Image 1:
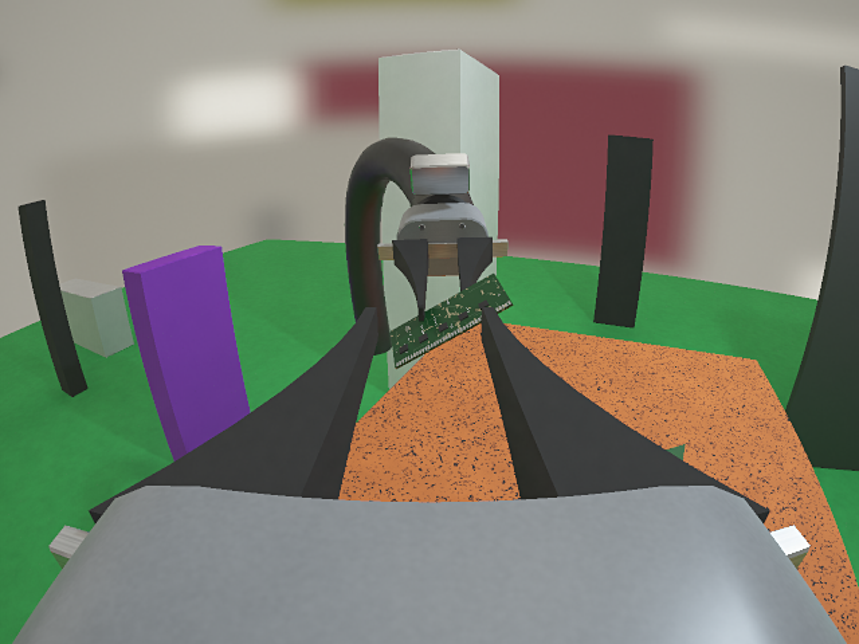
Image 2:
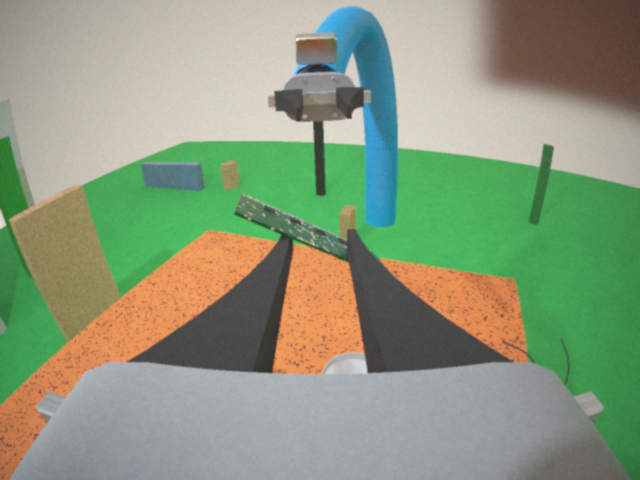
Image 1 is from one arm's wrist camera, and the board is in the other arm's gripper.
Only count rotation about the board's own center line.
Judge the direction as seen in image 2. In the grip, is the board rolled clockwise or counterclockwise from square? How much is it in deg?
27 degrees clockwise
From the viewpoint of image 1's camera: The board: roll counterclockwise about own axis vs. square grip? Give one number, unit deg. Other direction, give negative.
+27
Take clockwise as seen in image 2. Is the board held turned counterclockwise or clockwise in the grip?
Clockwise
